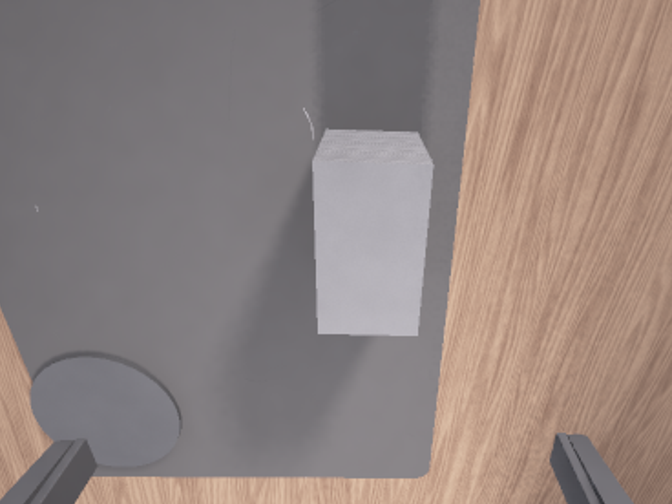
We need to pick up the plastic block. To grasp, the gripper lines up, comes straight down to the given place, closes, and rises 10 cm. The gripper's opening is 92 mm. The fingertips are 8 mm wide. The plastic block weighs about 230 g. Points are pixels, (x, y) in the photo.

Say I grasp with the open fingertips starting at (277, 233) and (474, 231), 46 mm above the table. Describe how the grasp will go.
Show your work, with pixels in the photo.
Way in: clear.
The fingers overlap it by 25 mm from their tips.
Width at the pads: 46 mm
Once gripped, the pads press on it head-on.
Weight: about 230 g
Center of mass: (370, 228), 2 mm horizontally from the middle of where it's gripped
The pads can hold that.
Answer: It's held firmly, and lifts cleanly.
